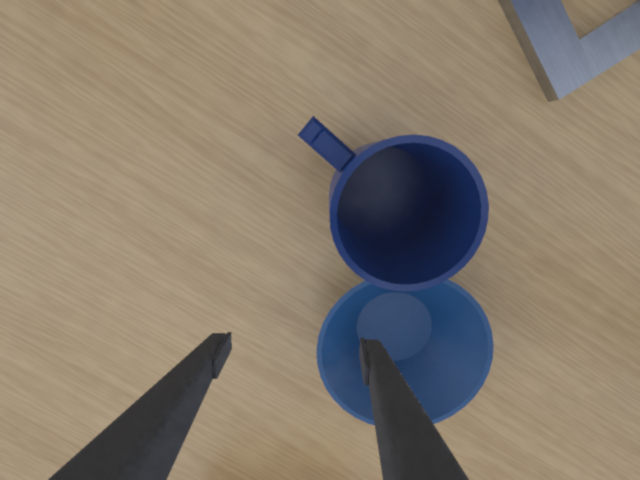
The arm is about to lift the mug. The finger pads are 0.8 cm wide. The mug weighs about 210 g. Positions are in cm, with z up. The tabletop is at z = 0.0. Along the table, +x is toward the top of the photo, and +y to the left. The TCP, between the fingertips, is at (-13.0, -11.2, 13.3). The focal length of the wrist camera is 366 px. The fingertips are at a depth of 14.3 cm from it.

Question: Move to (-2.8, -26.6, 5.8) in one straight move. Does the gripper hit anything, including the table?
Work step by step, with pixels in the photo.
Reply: Path of the gripper's tip: (295, 343) to (603, 94)
Height above the table: 13.3 cm to 5.8 cm
After 12.5 cm, a finger hits the mug at (459, 162).
Answer: Yes.
